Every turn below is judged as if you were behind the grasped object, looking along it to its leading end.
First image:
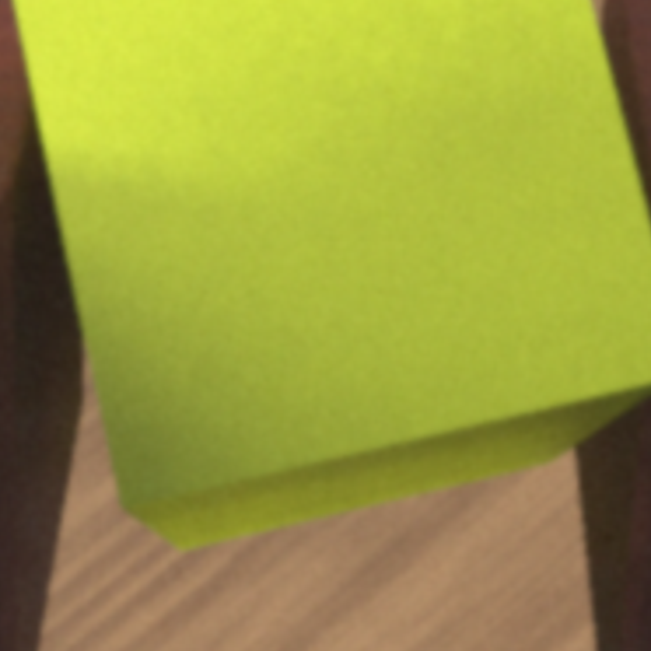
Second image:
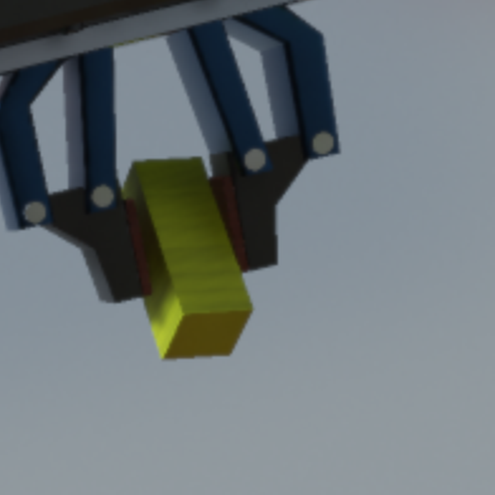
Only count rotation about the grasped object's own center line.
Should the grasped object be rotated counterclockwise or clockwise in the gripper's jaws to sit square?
Clockwise
